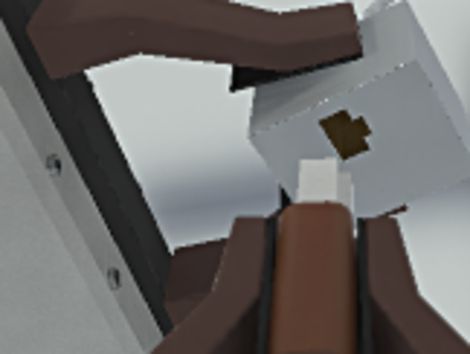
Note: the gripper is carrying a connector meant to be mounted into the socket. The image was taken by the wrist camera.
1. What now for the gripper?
Roll the connector 23° counterclockwise, as seen from its back end. Shift the connector 5 mm right and 8 mm away from the camera. Then push it straight in.
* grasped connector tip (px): (321, 183)
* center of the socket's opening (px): (344, 135)
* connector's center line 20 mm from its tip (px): (318, 258)
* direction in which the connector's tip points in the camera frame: [0.01, -0.53, 0.85]
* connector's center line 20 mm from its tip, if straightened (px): (321, 256)
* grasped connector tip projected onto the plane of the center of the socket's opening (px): (322, 104)
